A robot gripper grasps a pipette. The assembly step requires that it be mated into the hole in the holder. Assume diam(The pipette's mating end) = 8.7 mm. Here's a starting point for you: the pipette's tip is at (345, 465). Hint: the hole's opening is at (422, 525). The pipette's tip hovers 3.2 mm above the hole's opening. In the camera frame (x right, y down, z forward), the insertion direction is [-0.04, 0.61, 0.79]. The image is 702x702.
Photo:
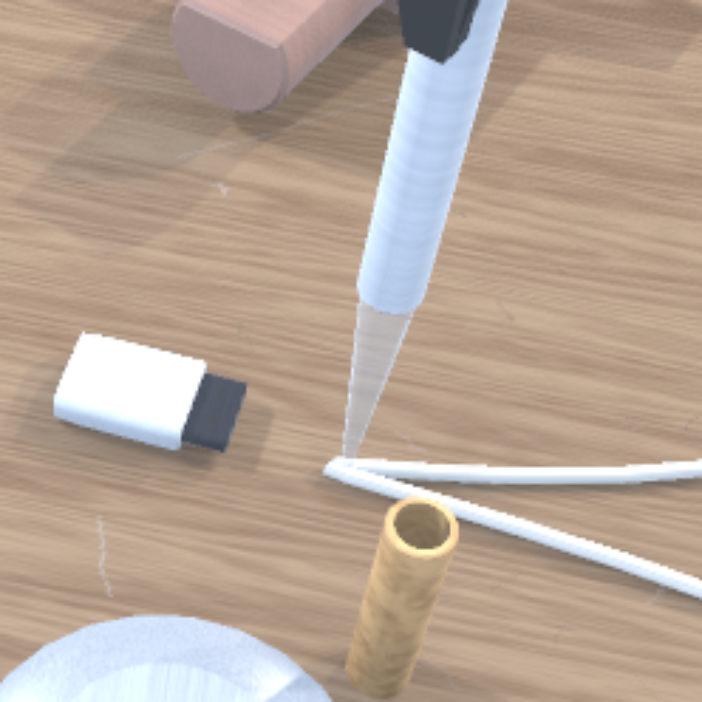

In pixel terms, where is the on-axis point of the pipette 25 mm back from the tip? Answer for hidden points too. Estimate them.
(368, 378)
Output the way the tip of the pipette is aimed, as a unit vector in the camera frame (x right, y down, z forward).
[-0.04, 0.58, 0.81]
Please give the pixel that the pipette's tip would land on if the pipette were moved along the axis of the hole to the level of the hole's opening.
(343, 476)
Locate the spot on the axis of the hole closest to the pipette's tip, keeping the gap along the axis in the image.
(425, 515)
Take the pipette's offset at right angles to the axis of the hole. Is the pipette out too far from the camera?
Yes
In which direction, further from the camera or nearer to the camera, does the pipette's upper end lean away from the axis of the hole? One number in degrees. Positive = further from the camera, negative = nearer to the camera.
-2
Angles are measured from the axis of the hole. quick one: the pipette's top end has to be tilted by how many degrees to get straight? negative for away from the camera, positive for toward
-2°
